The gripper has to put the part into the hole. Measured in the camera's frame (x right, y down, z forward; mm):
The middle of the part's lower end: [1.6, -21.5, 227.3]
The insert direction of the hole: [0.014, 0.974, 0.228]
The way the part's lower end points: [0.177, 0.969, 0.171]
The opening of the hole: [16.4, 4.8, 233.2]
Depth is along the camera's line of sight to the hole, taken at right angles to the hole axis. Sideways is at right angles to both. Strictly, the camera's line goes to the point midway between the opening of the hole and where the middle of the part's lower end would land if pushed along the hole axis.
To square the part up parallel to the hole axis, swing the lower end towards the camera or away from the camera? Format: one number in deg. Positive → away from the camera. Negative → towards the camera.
3
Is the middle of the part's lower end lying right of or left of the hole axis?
Left
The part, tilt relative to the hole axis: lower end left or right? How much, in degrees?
Right, 10°
